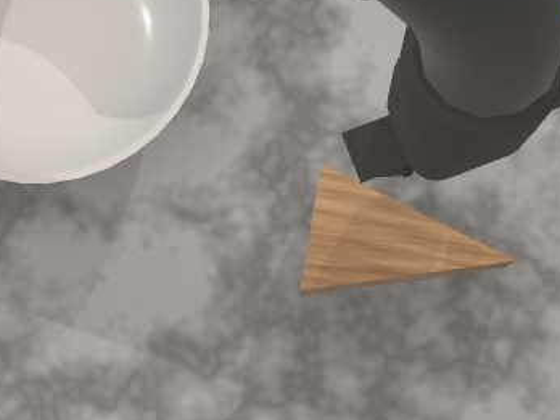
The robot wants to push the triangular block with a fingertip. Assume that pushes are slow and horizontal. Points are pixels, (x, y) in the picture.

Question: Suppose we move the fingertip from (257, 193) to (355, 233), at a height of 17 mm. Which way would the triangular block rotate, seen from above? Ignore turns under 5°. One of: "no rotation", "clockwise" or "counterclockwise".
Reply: no rotation

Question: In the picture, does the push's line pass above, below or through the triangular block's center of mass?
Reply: Through it

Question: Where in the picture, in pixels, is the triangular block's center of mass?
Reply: (377, 242)

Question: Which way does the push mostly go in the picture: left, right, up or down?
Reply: right
